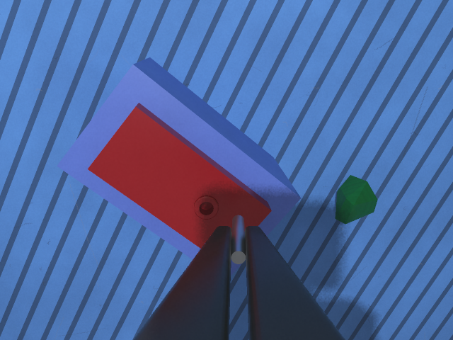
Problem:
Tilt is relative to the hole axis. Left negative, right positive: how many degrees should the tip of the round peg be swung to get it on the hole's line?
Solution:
-6°
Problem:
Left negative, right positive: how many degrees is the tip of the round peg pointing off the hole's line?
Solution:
6°
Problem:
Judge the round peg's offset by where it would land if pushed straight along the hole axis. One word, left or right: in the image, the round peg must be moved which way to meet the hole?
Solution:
left
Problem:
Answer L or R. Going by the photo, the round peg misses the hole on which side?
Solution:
R
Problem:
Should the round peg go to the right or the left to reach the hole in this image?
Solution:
The left
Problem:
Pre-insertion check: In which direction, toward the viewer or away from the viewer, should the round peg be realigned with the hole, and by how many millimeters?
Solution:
Toward the viewer, 2.5 mm
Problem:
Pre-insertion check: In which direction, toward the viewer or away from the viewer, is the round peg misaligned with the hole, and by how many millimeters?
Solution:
Away from the viewer, 2.5 mm
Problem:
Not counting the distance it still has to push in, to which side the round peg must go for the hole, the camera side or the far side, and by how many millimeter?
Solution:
To the camera side, 2.5 mm.
